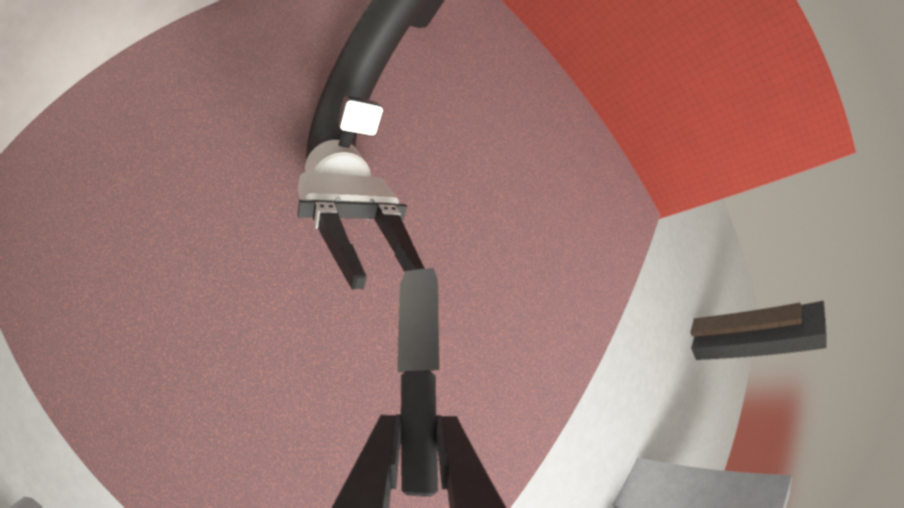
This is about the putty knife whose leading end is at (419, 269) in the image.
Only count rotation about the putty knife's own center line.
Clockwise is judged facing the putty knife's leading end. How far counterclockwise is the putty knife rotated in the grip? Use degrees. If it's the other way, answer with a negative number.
-19
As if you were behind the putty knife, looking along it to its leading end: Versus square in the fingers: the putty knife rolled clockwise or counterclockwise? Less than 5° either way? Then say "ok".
Counterclockwise
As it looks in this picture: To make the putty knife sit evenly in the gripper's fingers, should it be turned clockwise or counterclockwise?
Clockwise
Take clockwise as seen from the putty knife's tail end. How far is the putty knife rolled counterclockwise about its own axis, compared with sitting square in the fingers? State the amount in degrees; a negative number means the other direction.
+19
